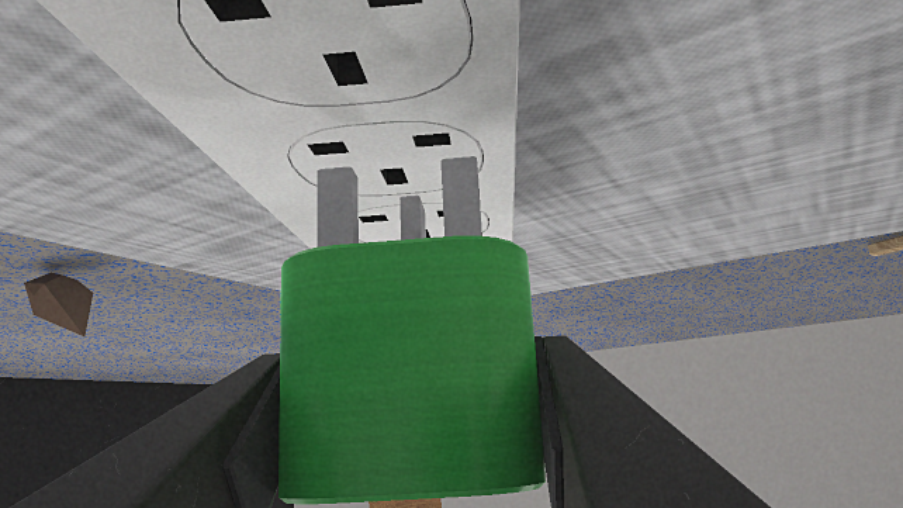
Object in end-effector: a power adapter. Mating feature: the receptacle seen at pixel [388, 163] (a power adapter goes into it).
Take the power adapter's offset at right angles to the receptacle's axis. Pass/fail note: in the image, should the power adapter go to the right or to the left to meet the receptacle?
To the left
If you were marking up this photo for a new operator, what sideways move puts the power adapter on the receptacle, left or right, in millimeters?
Left, 4 mm
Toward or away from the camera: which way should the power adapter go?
Away from the camera
